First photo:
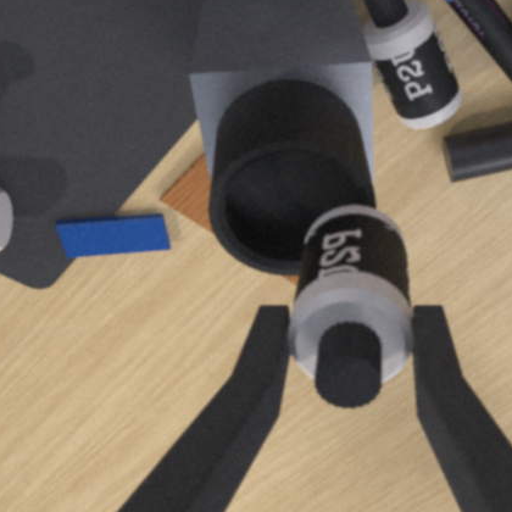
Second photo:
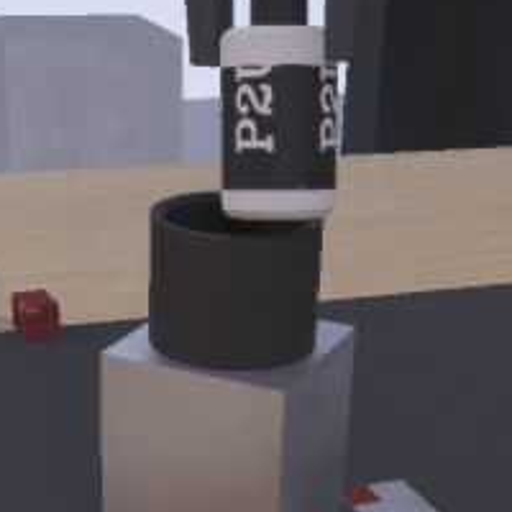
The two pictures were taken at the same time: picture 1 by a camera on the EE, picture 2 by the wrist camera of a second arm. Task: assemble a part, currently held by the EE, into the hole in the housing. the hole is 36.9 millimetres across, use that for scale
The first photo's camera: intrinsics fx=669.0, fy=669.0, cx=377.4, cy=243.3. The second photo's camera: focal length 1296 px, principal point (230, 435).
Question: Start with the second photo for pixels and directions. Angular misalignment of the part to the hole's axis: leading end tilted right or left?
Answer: right
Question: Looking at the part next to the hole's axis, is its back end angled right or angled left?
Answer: left
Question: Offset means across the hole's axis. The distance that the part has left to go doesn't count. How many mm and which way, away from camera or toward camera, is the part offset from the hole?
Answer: 15.9 mm toward the camera.
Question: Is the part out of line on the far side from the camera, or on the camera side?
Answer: On the camera side, 15.9 mm.
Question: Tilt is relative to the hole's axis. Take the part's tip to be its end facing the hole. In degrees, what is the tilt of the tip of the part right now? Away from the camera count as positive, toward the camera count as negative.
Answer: -12°
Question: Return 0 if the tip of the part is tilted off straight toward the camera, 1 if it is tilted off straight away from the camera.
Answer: 0
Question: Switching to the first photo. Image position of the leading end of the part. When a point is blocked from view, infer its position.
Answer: (356, 247)
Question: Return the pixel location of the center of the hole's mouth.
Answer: (294, 213)
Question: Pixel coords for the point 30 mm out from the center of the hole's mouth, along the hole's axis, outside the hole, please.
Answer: (298, 289)
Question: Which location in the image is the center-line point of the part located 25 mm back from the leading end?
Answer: (353, 298)
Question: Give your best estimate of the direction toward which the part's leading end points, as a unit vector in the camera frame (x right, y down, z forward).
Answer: [0.00, -0.49, 0.87]
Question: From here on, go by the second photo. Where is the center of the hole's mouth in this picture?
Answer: (236, 213)
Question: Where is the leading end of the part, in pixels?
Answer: (279, 215)
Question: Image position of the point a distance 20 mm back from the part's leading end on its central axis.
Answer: (278, 132)
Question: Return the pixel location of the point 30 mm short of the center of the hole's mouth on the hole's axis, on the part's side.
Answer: (240, 95)
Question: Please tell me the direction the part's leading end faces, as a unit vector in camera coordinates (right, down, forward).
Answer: [0.01, 0.97, 0.23]
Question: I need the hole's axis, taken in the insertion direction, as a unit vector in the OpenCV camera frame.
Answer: [-0.03, 0.90, 0.43]
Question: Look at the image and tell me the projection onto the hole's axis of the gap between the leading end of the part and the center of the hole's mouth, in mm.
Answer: 4.2 mm
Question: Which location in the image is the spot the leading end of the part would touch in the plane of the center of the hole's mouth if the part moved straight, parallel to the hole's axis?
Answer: (278, 232)
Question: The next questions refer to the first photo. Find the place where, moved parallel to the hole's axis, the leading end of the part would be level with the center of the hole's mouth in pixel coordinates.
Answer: (354, 238)
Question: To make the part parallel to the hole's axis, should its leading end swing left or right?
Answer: left
